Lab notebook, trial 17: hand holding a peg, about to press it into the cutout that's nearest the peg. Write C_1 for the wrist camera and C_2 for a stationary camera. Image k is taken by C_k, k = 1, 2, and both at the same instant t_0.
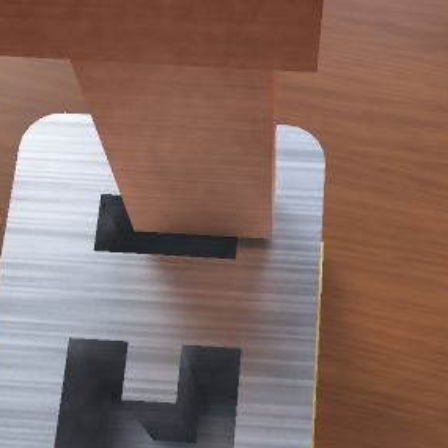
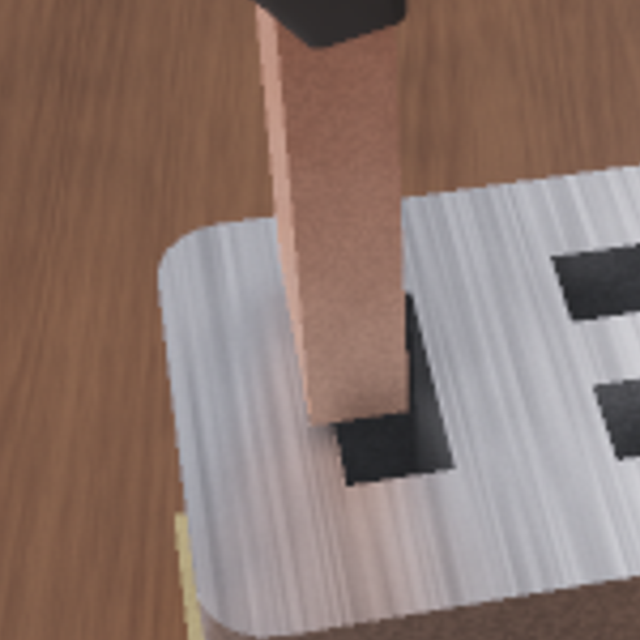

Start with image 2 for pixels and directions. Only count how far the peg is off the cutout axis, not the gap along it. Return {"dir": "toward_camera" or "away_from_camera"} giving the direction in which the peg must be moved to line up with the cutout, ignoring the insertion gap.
{"dir": "toward_camera"}
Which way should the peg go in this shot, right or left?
It should go right.
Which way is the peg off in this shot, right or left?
It's off to the left.
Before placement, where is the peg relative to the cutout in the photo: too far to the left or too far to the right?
It's too far to the left.
